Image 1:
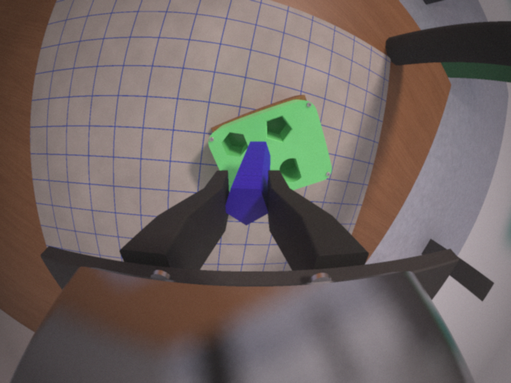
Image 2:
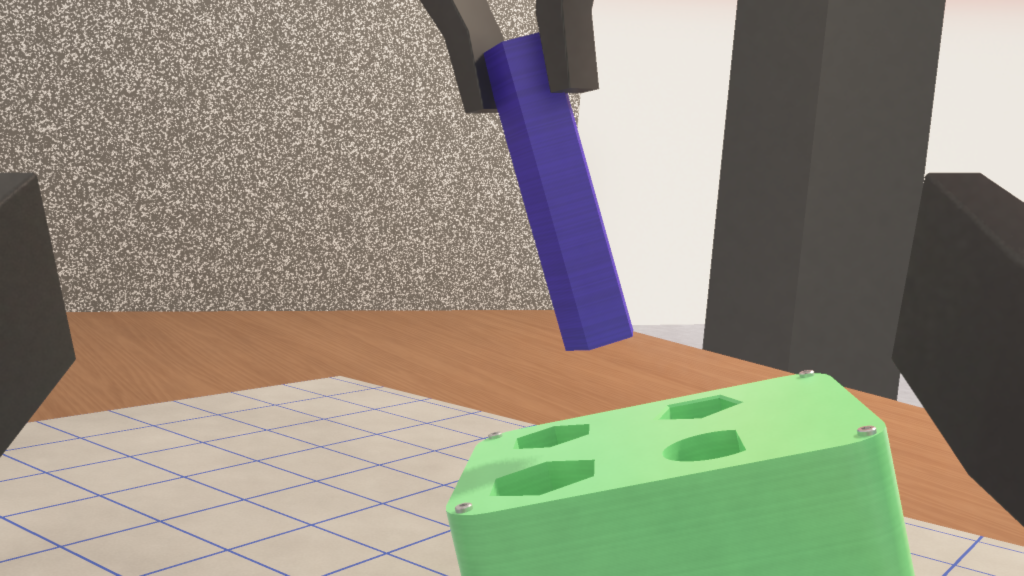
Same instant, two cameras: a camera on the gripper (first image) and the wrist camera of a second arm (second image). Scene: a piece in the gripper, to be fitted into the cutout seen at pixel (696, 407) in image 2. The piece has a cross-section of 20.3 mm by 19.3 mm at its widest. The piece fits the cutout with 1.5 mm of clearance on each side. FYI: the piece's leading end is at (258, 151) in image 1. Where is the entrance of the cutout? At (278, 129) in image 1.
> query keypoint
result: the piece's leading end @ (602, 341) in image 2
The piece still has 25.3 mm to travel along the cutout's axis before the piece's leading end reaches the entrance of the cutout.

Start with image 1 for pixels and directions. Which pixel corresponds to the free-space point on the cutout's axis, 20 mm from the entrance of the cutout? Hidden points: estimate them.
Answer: (280, 133)

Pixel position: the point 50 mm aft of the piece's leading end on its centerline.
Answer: (252, 175)

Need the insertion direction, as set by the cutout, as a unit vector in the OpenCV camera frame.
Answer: [0.02, -0.45, 0.89]

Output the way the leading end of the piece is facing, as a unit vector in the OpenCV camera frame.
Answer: [0.08, -0.47, 0.88]

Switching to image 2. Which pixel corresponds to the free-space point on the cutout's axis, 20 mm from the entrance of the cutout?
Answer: (682, 339)

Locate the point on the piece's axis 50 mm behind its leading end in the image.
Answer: (553, 166)

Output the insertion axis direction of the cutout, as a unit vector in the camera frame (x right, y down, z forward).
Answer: [0.22, 0.97, 0.08]

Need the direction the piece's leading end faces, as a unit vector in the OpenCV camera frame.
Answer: [0.27, 0.96, 0.08]

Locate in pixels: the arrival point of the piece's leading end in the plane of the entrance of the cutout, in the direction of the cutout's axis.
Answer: (621, 428)

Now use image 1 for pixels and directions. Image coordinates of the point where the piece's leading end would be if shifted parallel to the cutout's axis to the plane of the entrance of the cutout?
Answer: (258, 144)

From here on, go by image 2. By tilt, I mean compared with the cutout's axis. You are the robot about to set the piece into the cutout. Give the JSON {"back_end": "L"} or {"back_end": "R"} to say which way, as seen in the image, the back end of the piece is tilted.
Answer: {"back_end": "L"}

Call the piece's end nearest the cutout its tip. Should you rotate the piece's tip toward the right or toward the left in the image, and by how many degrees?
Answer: Toward the left, 3°

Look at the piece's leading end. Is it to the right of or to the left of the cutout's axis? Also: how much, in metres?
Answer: left, 0.0218 m

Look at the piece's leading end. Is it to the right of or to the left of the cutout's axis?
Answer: left

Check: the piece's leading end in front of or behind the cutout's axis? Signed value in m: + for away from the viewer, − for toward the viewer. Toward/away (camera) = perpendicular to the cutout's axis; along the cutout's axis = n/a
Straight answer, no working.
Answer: -0.0077

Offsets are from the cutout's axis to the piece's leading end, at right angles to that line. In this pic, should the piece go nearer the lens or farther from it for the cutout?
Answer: Farther

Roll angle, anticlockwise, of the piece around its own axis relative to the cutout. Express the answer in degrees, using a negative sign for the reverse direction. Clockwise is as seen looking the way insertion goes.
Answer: -21
